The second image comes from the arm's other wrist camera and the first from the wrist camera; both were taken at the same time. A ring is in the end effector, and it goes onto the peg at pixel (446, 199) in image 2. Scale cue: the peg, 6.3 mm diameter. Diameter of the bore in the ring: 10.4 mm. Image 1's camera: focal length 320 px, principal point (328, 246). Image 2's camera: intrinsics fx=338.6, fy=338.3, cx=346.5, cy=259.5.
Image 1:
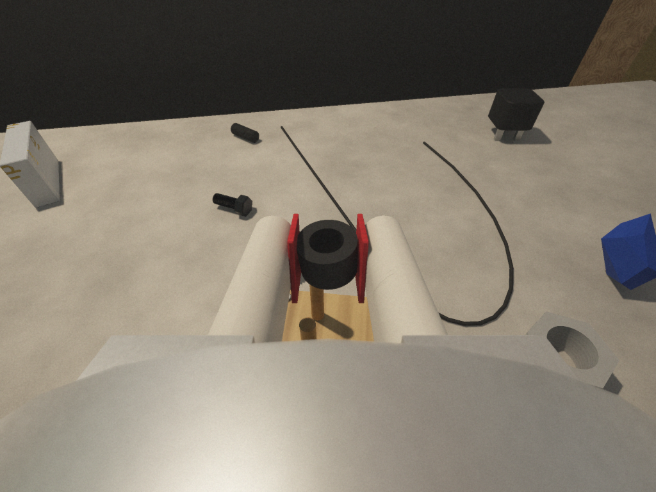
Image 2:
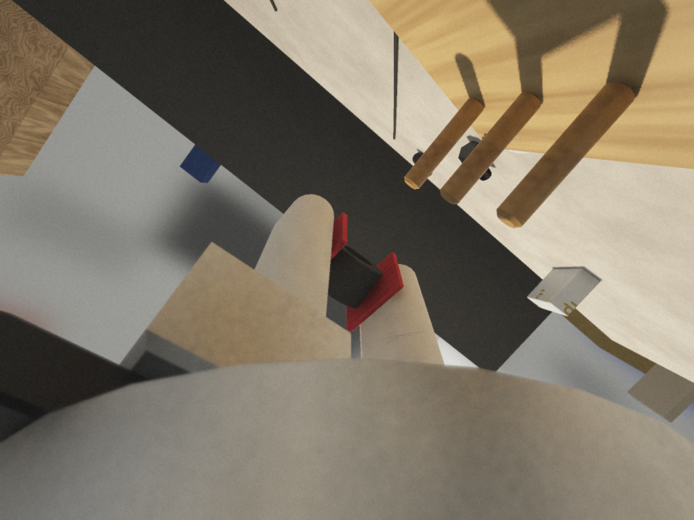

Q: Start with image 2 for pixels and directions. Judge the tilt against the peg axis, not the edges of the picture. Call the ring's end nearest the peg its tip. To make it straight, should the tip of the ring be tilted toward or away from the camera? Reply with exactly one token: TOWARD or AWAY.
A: AWAY
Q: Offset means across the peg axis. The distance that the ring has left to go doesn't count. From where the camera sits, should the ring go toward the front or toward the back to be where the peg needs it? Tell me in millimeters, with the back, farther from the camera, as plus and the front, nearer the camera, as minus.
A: -0.7 mm
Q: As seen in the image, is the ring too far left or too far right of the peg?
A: Too far left
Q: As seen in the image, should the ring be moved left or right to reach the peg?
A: Right
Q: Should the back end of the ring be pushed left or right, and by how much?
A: Left, 4°
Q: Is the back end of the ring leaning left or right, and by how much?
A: Right, 4°
